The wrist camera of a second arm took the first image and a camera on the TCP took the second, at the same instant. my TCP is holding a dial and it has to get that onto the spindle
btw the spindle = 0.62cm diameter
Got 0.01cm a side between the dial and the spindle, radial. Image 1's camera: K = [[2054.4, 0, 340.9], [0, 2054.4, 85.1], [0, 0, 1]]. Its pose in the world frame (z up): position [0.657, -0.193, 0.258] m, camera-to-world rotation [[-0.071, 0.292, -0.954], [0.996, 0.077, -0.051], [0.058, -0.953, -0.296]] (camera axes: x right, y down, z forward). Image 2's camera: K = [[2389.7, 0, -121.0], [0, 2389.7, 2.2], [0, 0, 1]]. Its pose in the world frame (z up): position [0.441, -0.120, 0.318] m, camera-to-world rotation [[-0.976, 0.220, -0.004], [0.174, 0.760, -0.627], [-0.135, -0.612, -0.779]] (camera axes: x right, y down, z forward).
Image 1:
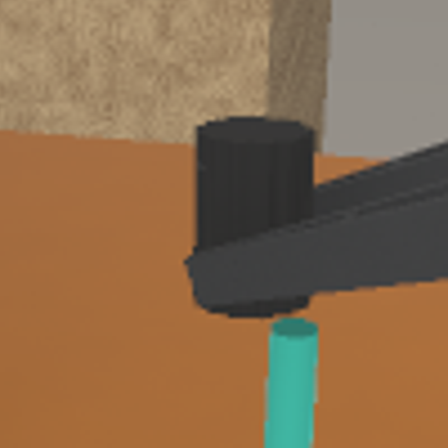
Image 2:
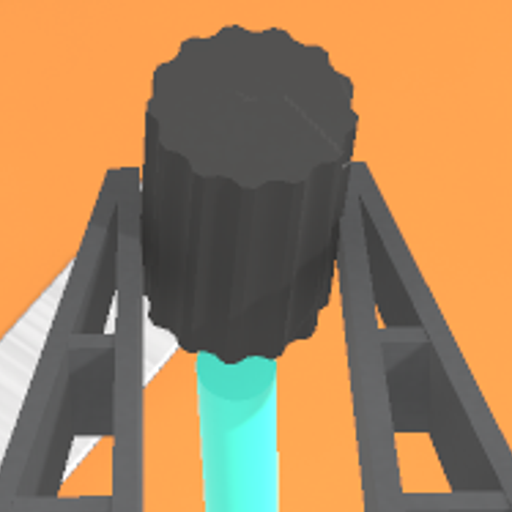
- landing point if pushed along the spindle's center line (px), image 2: (234, 300)
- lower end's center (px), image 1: (252, 300)
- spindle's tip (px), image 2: (236, 365)
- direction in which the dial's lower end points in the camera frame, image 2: [0.05, 0.66, 0.75]
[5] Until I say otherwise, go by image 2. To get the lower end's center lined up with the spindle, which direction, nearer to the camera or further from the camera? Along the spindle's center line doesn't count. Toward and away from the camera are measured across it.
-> nearer
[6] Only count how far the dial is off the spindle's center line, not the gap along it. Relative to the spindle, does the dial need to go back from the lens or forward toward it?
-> Forward toward the lens, 6 mm.
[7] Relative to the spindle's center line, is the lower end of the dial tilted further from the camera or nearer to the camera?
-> nearer
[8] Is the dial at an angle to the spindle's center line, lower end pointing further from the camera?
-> no
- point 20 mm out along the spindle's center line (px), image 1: (303, 178)
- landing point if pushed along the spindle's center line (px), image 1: (251, 319)
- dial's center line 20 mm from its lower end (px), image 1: (254, 146)
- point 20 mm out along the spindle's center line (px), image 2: (230, 226)
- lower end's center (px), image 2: (233, 282)
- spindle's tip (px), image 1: (294, 327)
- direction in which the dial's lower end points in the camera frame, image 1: [-0.02, 0.98, 0.20]
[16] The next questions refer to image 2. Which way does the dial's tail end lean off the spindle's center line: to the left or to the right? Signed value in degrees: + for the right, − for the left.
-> 5
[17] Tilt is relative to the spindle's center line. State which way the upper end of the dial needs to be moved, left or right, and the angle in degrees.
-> Left, 5 degrees
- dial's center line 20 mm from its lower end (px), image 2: (250, 123)
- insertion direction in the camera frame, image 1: [-0.06, 0.95, 0.30]
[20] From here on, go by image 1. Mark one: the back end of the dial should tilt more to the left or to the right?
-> right
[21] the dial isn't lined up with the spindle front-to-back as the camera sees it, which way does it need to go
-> forward, toward the camera
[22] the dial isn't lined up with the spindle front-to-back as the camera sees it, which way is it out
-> back, away from the camera
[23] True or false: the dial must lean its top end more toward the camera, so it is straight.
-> True
